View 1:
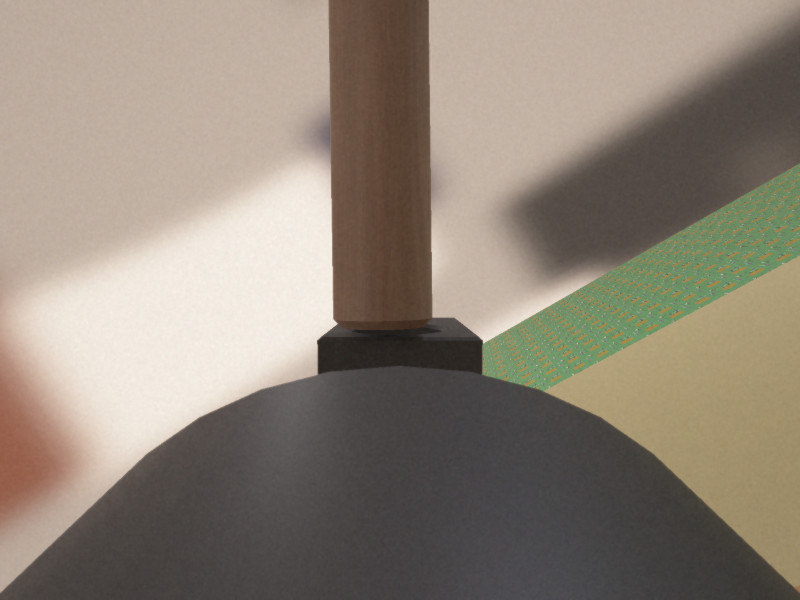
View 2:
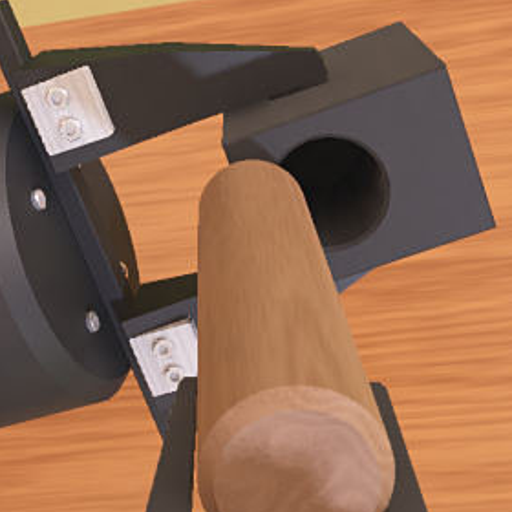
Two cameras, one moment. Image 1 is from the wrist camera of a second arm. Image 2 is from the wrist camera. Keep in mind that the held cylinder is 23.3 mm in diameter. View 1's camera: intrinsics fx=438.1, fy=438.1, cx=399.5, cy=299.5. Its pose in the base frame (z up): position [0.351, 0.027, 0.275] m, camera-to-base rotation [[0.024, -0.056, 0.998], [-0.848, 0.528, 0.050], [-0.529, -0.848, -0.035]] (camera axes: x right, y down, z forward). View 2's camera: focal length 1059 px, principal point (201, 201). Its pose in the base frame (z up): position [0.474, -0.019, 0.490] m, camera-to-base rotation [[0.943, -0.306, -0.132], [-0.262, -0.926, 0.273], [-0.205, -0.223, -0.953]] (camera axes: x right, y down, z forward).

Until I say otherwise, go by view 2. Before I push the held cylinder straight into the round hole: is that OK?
Not yet. Swing the held cylinder's rear end 2° to the left, pivoting on its tip. Move the held cylinder 17.0 mm to the right. Then slide it straight in.
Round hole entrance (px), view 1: (396, 328)
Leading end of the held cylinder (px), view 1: (383, 326)
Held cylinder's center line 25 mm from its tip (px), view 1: (381, 220)
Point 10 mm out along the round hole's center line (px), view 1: (396, 291)
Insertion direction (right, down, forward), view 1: [0.00, 1.00, 0.06]
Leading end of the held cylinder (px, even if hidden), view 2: (251, 209)
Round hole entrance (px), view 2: (328, 194)
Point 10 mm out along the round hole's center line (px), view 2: (332, 208)
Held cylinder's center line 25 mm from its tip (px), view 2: (257, 246)
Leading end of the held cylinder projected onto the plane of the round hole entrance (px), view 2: (251, 206)
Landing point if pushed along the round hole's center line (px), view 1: (383, 336)
